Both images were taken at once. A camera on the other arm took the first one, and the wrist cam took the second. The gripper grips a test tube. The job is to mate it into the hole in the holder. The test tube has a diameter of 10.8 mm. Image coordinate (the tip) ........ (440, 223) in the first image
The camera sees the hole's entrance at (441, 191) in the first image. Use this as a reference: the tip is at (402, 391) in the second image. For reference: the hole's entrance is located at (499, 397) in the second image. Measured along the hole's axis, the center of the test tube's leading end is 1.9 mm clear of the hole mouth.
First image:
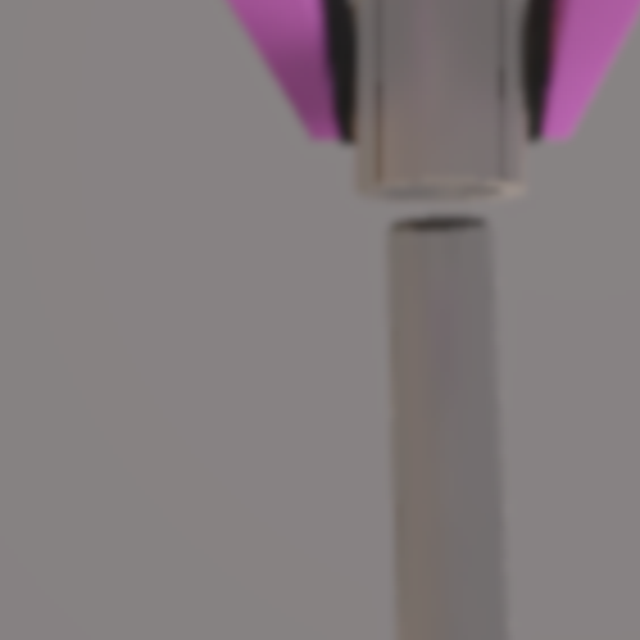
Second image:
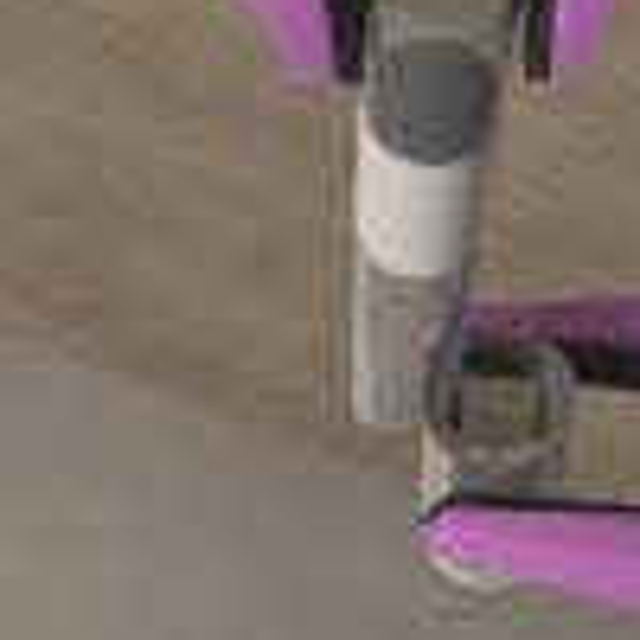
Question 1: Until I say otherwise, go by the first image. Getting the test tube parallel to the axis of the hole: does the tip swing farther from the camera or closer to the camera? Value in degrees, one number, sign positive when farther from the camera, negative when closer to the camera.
-3
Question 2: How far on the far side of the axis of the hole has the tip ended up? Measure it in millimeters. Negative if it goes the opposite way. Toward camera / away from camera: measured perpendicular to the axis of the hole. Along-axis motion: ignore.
10.0
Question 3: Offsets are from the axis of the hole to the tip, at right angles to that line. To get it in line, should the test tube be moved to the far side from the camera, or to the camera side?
To the camera side, 10.0 mm.
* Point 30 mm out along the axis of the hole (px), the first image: (446, 516)
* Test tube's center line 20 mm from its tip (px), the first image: (446, 424)
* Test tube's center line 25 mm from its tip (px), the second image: (411, 304)
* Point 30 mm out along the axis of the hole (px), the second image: (508, 287)
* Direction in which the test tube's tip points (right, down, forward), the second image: [-0.14, 0.46, 0.88]
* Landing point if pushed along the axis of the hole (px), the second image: (403, 397)
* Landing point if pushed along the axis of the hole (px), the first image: (440, 204)
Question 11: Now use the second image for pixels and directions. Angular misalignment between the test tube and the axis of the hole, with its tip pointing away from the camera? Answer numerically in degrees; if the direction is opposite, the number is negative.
1
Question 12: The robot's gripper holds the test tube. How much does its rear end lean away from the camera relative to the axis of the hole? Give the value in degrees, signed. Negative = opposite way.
-1
